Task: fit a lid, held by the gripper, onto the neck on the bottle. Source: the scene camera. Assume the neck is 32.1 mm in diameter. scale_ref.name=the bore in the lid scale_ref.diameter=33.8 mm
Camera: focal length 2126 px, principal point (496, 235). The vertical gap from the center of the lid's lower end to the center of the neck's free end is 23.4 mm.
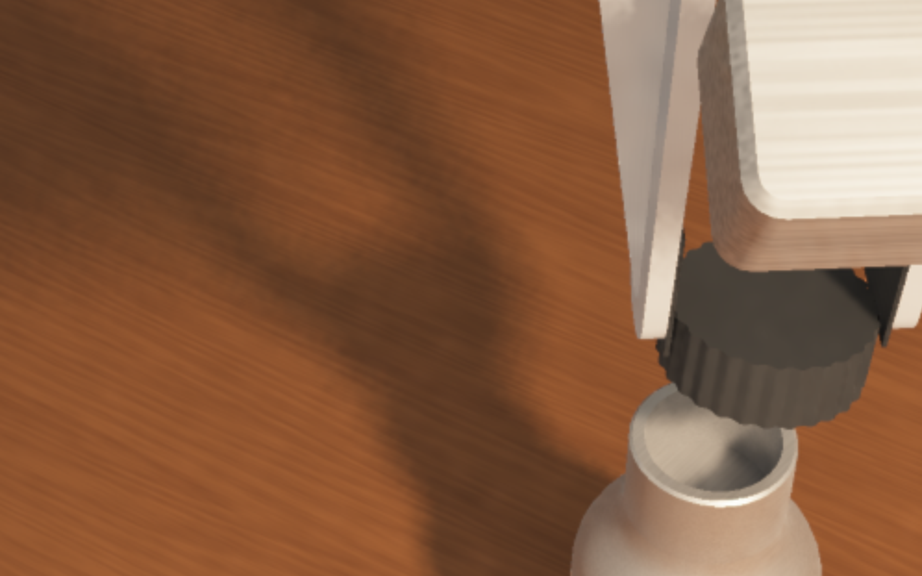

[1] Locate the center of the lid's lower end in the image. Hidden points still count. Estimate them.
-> (760, 358)

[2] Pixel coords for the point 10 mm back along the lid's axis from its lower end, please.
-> (770, 315)

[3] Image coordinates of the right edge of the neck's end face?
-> (794, 449)

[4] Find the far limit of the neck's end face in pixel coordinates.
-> (722, 378)

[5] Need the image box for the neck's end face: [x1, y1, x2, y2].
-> [632, 377, 795, 500]

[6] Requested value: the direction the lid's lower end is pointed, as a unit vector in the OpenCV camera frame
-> [-0.09, 0.80, 0.59]

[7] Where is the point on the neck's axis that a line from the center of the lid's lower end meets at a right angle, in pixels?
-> (725, 353)

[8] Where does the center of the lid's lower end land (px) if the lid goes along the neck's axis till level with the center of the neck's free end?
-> (747, 442)

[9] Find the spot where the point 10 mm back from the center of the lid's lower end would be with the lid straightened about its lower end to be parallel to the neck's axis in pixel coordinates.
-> (766, 320)

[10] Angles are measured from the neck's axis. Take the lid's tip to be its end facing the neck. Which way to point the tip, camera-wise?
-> Away from the camera.

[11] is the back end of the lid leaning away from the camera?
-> yes

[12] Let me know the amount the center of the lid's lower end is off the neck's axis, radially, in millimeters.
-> 6.5
